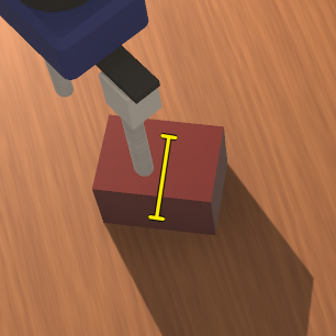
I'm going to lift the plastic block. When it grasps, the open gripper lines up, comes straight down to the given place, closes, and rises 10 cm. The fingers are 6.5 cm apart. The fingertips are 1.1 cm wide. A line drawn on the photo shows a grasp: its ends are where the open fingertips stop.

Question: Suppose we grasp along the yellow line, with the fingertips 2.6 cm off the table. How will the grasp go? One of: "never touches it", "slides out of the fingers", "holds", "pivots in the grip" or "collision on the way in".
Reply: holds
